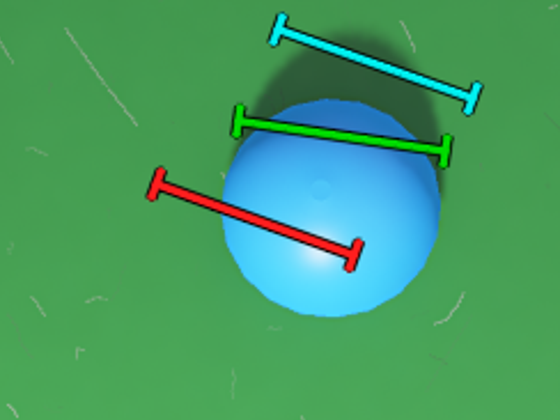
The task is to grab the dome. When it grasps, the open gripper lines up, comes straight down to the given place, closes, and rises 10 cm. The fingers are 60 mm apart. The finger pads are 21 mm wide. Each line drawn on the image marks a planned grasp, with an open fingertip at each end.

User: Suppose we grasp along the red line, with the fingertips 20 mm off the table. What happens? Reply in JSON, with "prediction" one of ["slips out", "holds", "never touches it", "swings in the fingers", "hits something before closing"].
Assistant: {"prediction": "hits something before closing"}
